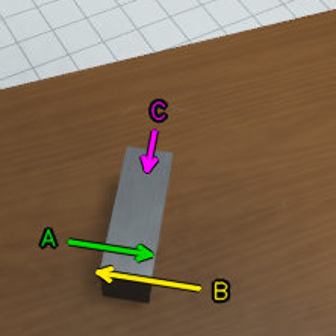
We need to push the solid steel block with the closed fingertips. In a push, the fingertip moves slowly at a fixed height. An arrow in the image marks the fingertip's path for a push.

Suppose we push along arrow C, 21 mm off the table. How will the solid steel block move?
It slides along with almost no turn.
